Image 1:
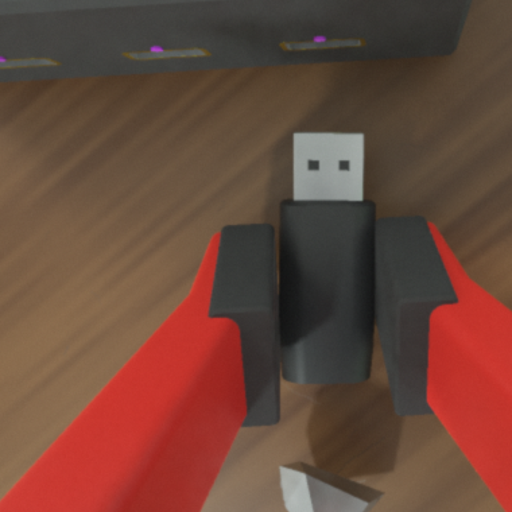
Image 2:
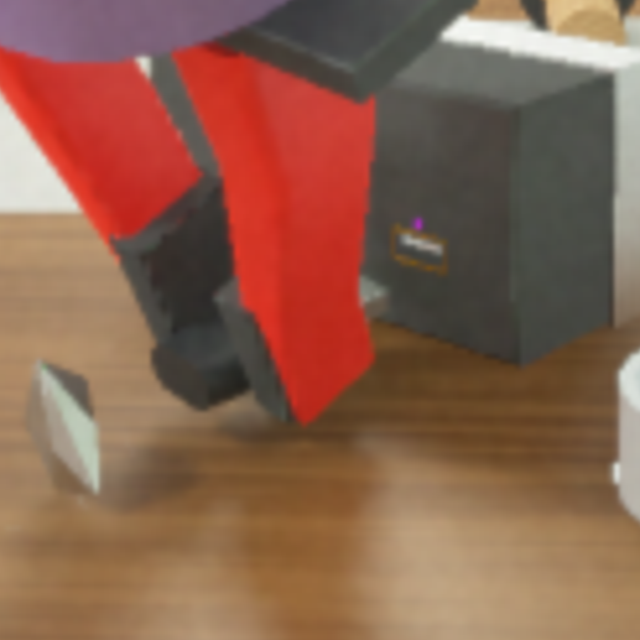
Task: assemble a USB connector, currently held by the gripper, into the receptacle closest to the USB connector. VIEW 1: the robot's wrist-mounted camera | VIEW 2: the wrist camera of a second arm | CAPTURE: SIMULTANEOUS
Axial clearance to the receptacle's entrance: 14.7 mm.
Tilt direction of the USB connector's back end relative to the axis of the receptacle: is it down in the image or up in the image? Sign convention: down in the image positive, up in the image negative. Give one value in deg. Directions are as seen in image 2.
2
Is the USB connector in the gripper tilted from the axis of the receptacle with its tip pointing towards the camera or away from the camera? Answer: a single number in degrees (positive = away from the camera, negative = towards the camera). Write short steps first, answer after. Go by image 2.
If it were straight, the USB connector would be seen about 48° from end-on
It's seen about 54° from end-on
Its back end leans 54 - 48 = 6° away from the camera, so its tip points towards the camera
Final answer: -6
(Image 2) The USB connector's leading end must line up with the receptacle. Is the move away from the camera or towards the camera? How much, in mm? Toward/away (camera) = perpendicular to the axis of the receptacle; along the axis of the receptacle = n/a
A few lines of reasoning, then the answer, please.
Image 2: tip at (367, 288), receptacle at (419, 250)
Image 1: tip at (328, 132), receptacle at (323, 44)
Let g be the gap along the axis, d the offset away from image 2's camera, and s the offset downward in image 2
s ≈ 2.8 mm
In image 2 it looks 11.8 mm out along the axis: 0.72 g + 0.69 d = 11.8
In image 1 it looks 15.0 mm out along the axis: 0.98 g + 0.12 d + 0.17 s = 15.0
Solving: g = 14.6 mm, d = 1.9 mm
Final answer: Towards, 1.9 mm
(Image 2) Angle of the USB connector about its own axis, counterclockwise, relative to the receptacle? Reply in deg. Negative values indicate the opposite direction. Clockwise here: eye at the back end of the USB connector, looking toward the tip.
-9
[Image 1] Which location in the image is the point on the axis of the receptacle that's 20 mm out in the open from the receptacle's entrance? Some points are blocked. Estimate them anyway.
(328, 161)
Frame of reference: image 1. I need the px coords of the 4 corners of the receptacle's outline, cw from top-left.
(284, 43), (359, 38), (361, 45), (288, 49)
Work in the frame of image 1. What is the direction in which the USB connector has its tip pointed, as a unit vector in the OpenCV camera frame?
[0.01, -1.00, -0.10]
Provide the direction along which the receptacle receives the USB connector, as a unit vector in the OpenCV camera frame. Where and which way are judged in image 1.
[-0.05, -1.00, -0.01]
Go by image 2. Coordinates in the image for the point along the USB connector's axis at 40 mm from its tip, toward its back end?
(196, 369)
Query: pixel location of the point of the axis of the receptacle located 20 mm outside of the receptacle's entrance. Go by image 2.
(346, 280)
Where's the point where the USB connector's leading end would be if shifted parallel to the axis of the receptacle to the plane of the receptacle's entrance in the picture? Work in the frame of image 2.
(419, 265)
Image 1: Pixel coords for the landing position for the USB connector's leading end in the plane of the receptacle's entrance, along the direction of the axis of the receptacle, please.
(324, 48)
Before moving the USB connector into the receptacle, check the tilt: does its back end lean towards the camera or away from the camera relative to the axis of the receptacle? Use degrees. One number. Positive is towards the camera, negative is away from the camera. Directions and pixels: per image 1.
-5
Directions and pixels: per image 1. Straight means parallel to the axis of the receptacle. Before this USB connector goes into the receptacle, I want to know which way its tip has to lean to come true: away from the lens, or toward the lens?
Away from the lens
